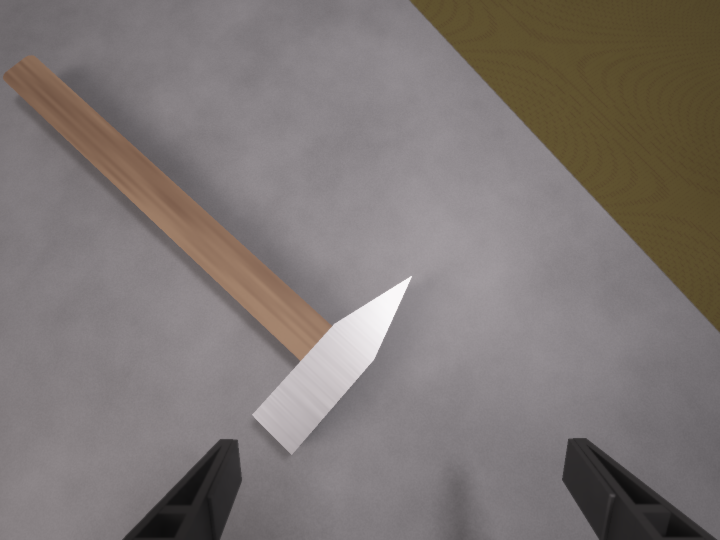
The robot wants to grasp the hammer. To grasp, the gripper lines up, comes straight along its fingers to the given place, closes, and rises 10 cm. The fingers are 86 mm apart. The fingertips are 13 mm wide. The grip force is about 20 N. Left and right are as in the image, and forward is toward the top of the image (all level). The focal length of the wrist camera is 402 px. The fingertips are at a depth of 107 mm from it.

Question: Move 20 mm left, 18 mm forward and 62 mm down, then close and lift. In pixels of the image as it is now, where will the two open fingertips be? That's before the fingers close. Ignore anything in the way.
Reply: [240, 384] and [442, 384]

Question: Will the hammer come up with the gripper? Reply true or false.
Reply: true

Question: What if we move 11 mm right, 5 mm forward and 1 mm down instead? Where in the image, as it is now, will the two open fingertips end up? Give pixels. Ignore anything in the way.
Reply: [283, 441] and [602, 440]

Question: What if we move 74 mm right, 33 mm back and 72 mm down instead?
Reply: [462, 511] and [669, 511]

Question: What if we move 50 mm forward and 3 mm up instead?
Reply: [250, 275] and [547, 273]

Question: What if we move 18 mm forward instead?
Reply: [245, 388] and [555, 386]
